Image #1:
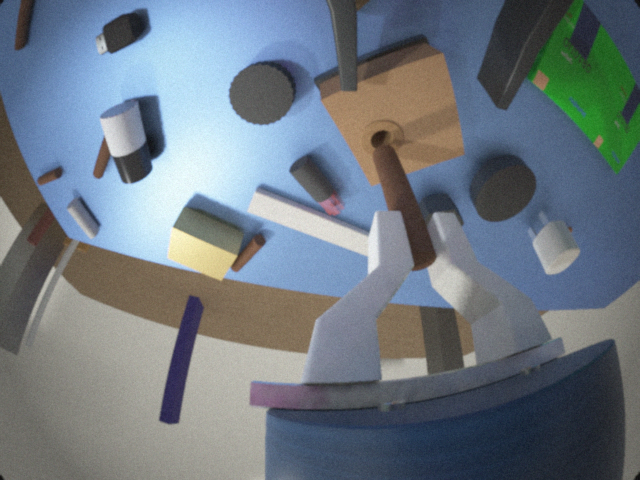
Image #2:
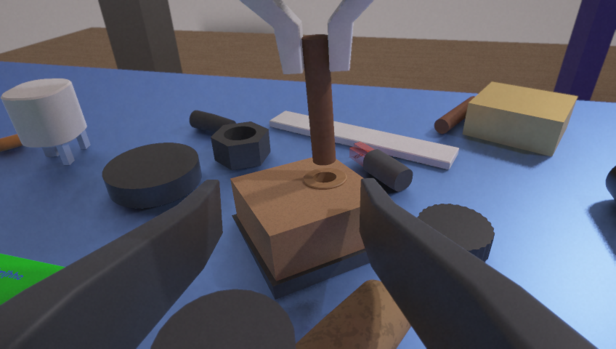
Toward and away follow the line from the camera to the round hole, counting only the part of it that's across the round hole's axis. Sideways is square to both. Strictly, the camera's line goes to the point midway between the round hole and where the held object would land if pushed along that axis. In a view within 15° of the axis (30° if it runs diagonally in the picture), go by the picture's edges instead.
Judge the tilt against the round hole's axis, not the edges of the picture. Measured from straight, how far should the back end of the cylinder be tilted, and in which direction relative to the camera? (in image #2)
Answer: 3°, away from the camera
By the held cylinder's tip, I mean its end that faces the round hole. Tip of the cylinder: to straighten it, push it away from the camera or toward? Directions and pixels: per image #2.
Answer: Toward
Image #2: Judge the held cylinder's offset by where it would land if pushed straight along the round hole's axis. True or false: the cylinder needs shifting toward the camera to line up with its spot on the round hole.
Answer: True
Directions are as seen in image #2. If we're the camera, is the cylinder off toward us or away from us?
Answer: away from us
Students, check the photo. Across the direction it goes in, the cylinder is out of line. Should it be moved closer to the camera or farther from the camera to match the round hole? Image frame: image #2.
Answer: Closer
